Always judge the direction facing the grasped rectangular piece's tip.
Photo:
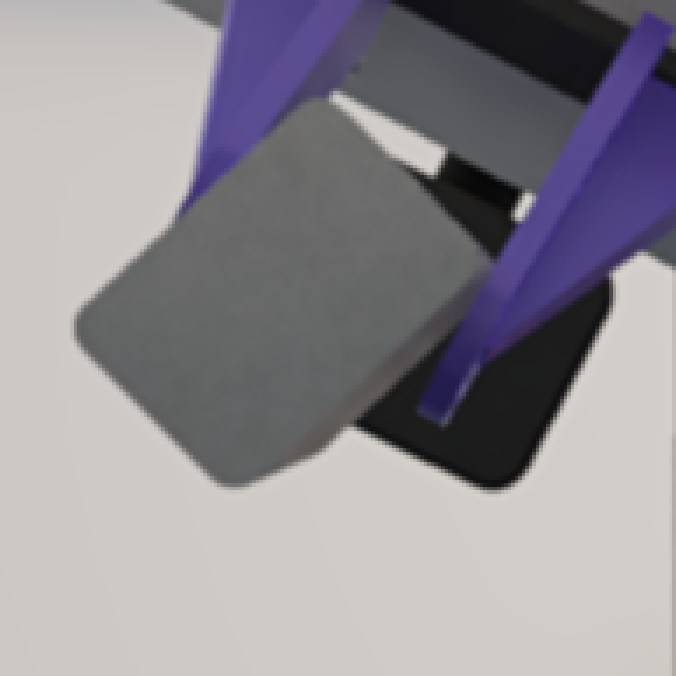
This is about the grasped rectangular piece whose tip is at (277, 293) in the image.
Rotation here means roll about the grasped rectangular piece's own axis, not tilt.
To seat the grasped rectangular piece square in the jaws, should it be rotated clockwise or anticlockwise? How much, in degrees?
18° anticlockwise
